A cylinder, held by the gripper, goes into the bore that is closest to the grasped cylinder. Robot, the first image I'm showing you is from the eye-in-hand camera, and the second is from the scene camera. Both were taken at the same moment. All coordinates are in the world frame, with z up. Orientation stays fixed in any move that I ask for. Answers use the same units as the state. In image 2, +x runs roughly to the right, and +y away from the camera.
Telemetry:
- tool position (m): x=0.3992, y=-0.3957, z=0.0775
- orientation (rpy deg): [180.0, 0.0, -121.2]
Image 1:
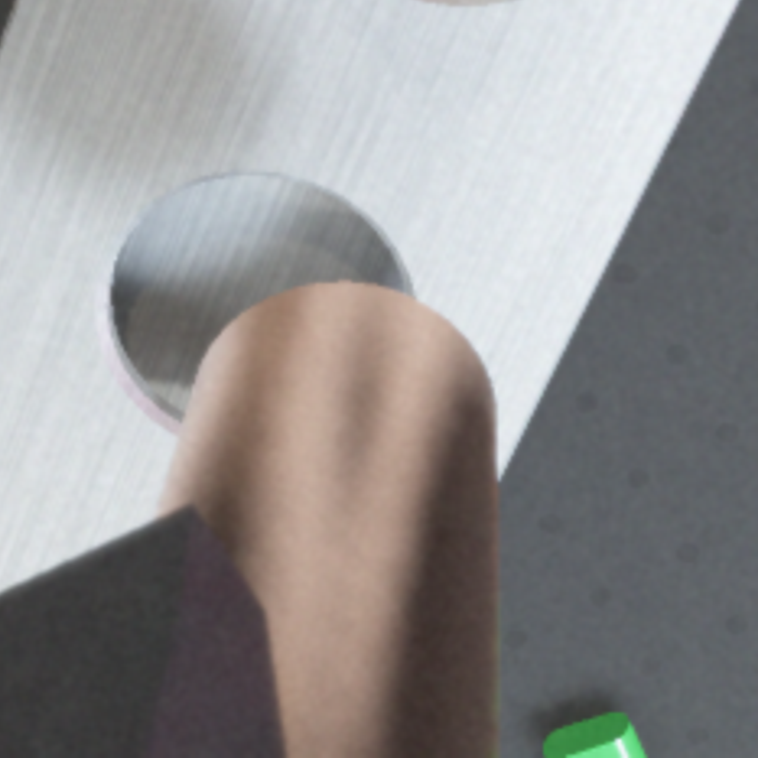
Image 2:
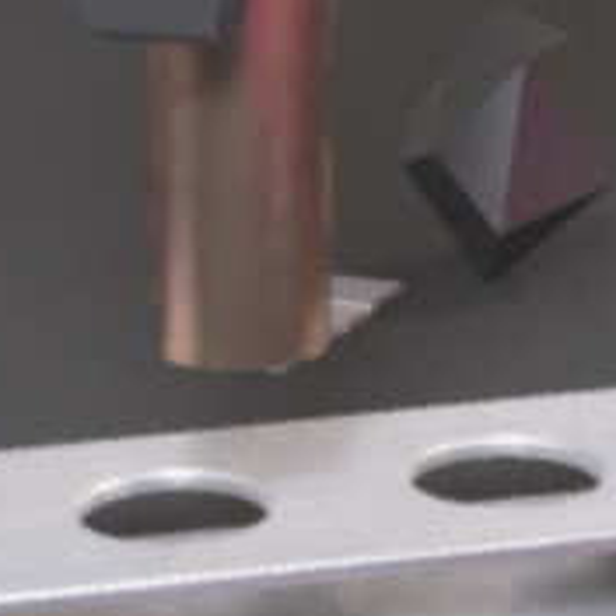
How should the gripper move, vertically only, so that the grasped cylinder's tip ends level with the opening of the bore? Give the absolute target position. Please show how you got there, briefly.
Now at x=0.3992, y=-0.3957, z=0.0775
Move by x=0.0000, y=0.0000, z=-0.0222
x: 0.3992 + 0.0000 = 0.3992
y: -0.3957 + 0.0000 = -0.3957
z: 0.0775 - 0.0222 = 0.0553
Final answer: x=0.3992, y=-0.3957, z=0.0553
